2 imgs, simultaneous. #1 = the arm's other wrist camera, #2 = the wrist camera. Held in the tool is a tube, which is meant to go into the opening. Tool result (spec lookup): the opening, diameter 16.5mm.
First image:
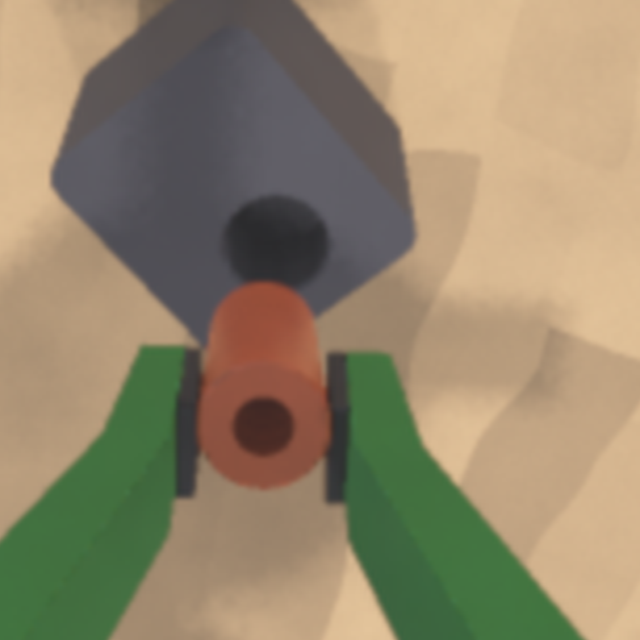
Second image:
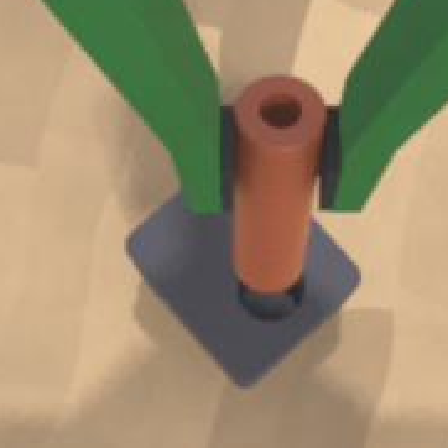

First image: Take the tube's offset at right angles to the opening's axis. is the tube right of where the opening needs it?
no
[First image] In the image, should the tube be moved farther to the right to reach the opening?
Yes
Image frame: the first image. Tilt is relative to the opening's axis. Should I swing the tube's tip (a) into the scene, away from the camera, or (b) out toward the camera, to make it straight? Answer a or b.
b
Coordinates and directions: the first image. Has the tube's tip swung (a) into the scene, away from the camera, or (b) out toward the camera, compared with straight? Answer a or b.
a
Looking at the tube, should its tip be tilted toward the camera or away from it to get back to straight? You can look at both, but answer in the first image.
toward
